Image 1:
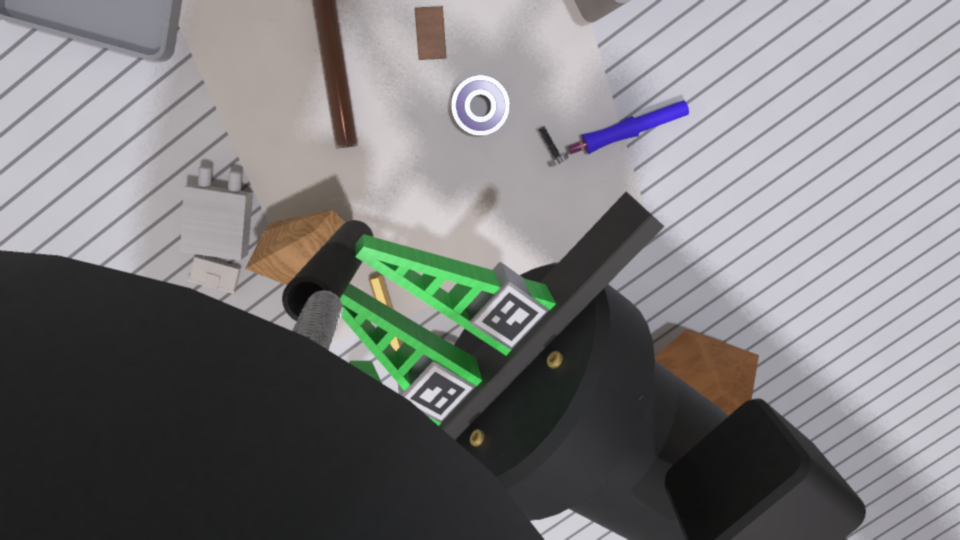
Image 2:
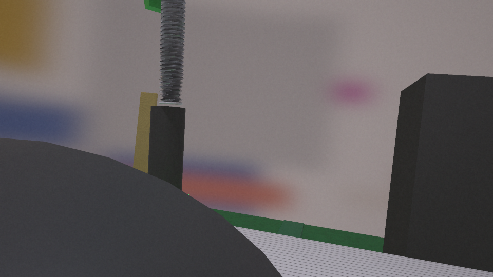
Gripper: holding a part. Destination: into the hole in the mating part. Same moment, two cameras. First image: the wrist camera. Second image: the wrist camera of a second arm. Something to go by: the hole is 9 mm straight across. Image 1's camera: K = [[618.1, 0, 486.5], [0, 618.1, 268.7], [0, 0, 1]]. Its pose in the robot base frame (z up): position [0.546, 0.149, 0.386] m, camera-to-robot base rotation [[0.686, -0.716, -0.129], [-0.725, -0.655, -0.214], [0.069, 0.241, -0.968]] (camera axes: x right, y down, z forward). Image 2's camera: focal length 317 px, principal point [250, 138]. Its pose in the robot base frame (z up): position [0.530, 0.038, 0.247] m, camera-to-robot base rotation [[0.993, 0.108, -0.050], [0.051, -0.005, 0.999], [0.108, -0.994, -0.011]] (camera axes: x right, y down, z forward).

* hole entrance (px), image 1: [308, 300]
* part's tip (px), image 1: [325, 306]
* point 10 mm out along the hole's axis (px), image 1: [295, 317]
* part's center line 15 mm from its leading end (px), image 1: [312, 335]
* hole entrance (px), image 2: [168, 107]
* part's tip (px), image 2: [170, 104]
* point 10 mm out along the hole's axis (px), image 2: [169, 78]
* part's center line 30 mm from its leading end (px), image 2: [173, 9]
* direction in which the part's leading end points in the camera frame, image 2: [-0.04, 1.00, 0.07]
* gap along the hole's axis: 0.9 mm
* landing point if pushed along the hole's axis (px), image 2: [170, 106]
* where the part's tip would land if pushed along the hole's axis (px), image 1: [326, 305]
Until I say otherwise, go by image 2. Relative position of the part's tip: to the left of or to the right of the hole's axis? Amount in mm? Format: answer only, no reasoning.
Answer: right, 0.7 mm
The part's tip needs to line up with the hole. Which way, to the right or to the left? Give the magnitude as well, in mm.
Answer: left, 0.7 mm
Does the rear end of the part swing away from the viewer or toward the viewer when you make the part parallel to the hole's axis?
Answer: away
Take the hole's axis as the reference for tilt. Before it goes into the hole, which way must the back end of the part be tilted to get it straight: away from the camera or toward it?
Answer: The back end must be tilted 4° away from the camera.
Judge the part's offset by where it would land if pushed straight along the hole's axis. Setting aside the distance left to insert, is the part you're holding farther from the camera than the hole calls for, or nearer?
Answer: Nearer
